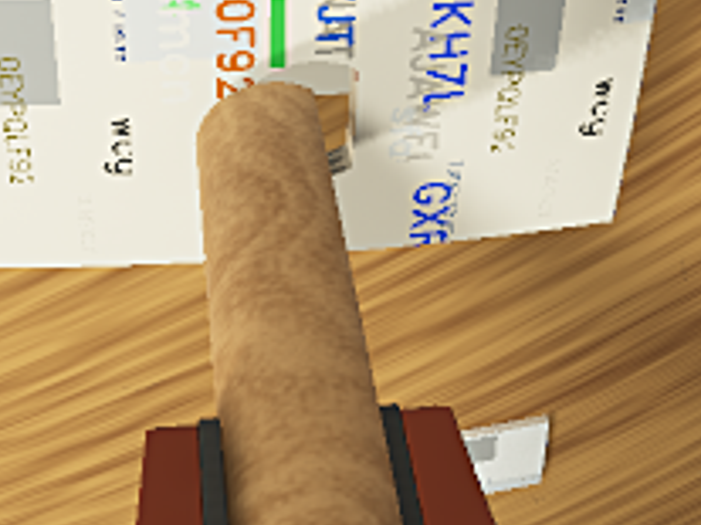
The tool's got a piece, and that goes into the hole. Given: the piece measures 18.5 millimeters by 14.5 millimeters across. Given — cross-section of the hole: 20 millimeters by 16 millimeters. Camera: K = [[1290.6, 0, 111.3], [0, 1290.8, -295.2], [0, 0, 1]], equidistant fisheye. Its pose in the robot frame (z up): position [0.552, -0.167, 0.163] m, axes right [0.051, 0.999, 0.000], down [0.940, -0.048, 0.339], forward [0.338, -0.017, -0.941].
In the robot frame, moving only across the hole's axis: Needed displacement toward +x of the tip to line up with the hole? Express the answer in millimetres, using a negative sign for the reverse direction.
+0.9

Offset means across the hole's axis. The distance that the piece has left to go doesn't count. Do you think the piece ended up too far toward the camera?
Yes

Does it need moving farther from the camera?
Yes.

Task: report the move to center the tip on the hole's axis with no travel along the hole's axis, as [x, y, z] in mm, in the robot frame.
[0.9, 5.5, 0.0]

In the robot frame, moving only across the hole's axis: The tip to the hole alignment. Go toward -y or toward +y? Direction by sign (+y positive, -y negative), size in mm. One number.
+5.5

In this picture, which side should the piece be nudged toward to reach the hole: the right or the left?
It should be nudged toward the right.

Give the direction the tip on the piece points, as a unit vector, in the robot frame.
[0.00, 0.00, -1.00]

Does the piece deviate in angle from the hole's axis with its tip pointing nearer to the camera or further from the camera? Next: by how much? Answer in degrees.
0°
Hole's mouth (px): (309, 123)
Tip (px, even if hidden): (268, 136)
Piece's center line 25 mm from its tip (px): (290, 274)
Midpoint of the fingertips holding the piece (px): (295, 453)
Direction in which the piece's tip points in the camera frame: [0.00, -0.34, 0.94]

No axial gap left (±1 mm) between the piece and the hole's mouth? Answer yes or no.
No
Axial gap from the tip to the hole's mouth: 3.0 mm
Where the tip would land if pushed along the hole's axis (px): (266, 121)
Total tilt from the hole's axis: 0°
